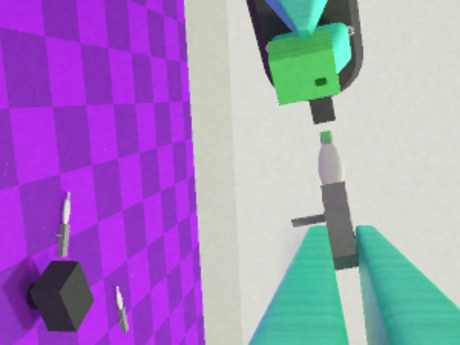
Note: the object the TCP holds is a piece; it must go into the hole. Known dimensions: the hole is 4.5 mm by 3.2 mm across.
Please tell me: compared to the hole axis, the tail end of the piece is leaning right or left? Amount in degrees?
0°
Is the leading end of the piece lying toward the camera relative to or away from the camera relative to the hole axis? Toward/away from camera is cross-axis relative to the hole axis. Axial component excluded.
away
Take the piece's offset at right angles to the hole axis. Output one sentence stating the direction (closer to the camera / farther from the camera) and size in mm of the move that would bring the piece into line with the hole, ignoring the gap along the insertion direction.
Move it 3.2 mm closer to the camera.
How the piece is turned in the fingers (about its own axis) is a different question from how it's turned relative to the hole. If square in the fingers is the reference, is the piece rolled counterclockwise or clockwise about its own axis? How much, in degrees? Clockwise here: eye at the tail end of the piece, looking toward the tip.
Hard to tell from this view: probably between 7° counterclockwise and 45° counterclockwise. A closer look or another angle would help.
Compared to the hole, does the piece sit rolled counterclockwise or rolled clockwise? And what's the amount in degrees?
Can't tell exactly from this view: somewhere between 12° clockwise and 26° counterclockwise. A closer look or another angle would help.
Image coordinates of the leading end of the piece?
(325, 134)
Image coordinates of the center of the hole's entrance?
(320, 81)
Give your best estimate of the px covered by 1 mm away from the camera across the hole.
2.4
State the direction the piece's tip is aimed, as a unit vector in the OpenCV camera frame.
[-0.02, -0.67, 0.74]
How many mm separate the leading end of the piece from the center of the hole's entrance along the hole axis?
28.1 mm
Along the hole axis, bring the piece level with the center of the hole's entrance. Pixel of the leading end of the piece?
(319, 89)
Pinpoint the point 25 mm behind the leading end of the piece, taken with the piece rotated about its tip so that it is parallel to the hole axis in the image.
(333, 183)
